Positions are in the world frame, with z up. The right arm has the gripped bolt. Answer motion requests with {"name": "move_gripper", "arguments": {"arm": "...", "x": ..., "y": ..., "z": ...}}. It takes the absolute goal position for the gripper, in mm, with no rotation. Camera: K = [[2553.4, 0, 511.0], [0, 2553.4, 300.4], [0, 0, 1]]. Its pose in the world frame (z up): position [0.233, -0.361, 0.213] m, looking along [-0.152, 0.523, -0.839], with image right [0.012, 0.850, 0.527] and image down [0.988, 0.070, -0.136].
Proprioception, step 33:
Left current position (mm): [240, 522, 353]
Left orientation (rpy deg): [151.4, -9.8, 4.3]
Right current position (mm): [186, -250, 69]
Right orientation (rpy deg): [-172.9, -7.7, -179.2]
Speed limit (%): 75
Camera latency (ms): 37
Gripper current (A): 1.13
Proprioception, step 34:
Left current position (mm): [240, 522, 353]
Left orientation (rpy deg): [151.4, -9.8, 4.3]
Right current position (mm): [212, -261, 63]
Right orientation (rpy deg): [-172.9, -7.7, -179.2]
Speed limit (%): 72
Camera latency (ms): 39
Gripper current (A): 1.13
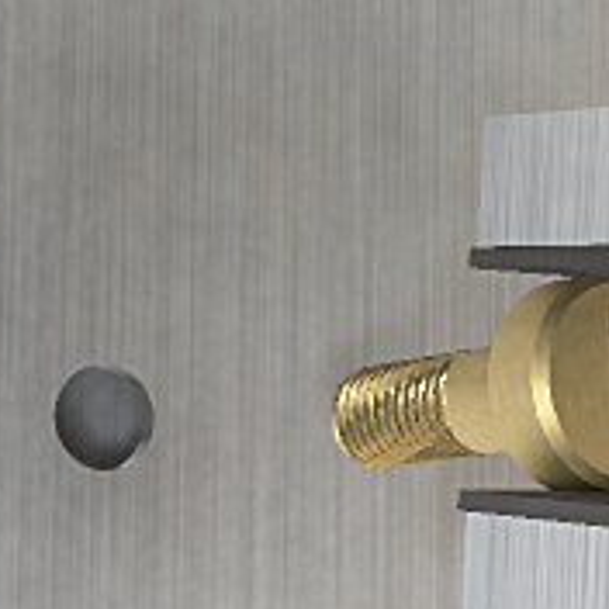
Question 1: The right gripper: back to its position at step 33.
{"name": "move_gripper", "arguments": {"arm": "right", "x": 186, "y": -250, "z": 69}}

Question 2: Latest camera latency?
39 ms

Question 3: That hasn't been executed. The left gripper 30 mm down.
{"name": "move_gripper", "arguments": {"arm": "left", "x": 240, "y": 522, "z": 323}}
